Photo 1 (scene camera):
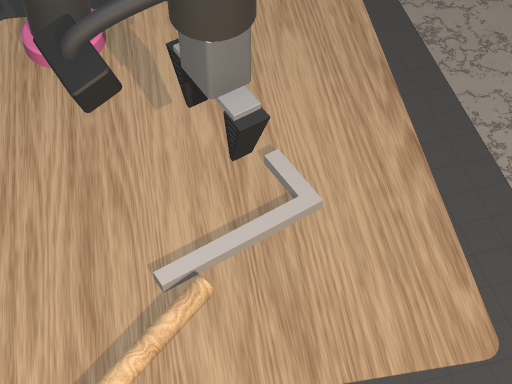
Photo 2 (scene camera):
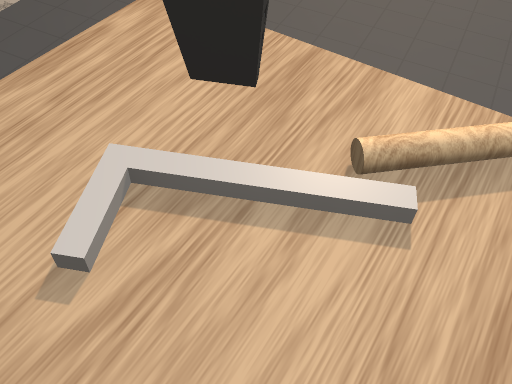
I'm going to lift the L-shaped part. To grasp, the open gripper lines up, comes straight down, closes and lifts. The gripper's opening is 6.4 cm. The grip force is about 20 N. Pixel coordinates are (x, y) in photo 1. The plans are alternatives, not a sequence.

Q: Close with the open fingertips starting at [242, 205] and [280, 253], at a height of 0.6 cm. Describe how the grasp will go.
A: It's held firmly, and lifts cleanly.

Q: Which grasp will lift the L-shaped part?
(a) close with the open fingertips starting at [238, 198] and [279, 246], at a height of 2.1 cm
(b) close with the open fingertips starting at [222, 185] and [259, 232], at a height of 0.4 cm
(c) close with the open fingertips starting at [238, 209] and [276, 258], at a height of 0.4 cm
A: (c)

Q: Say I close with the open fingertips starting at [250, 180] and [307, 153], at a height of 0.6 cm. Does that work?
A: Yes.

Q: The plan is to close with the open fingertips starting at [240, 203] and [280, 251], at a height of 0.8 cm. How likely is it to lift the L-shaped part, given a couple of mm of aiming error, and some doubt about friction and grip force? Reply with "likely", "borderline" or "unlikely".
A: likely

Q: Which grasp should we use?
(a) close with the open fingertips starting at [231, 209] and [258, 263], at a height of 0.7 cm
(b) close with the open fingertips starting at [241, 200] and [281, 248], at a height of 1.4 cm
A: (a)
